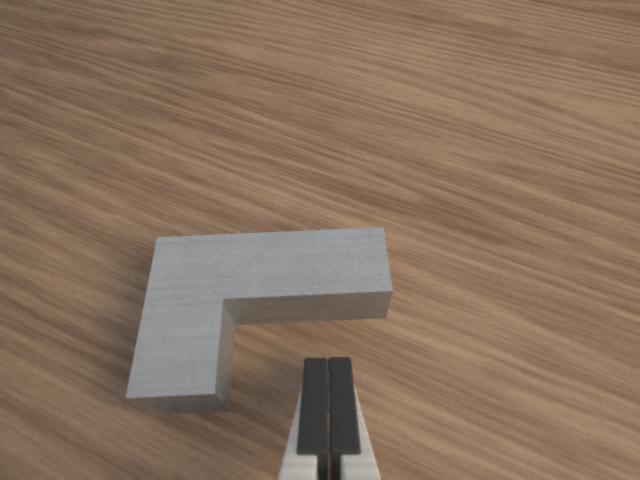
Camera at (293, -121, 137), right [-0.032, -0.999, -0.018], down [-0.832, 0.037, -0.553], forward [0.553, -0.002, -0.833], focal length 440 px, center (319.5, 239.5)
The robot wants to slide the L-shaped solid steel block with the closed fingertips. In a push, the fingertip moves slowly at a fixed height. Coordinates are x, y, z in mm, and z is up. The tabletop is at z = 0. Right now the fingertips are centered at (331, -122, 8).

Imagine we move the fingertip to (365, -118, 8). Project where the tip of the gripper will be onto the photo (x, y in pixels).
(311, 274)

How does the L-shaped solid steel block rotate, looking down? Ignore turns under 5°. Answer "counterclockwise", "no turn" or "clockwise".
counterclockwise
